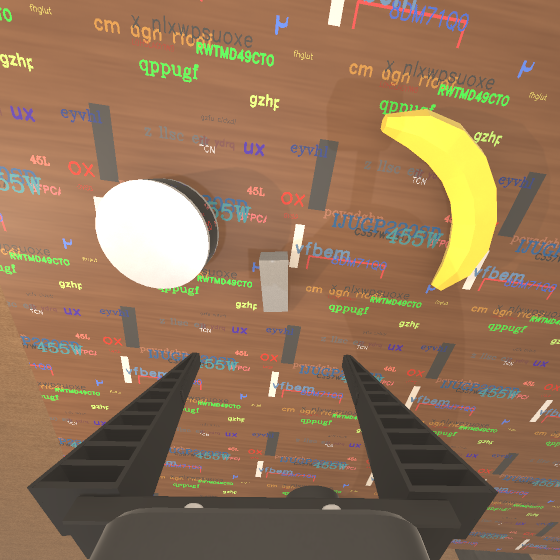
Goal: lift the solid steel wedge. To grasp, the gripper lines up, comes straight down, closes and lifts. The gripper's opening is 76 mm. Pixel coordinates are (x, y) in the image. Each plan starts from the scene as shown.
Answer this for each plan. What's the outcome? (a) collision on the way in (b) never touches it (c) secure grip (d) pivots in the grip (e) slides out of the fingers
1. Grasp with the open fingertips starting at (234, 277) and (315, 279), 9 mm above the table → c
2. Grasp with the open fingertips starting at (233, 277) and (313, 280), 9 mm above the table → c
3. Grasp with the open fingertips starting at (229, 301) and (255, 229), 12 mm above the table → b
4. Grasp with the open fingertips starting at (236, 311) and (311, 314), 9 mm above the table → b
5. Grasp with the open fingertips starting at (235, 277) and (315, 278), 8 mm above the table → c
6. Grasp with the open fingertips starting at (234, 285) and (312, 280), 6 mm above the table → c
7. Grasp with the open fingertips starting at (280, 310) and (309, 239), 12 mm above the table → e
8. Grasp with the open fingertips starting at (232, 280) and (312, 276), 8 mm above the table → c
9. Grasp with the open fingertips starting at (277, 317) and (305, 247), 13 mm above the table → e
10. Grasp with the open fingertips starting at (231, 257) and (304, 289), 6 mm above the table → c
